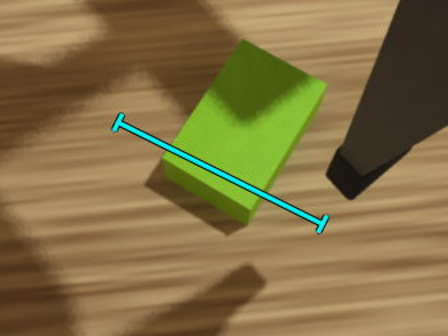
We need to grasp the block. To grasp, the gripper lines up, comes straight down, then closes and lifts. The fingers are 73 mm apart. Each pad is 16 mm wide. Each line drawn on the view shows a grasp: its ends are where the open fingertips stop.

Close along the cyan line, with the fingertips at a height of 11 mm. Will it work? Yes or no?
Yes
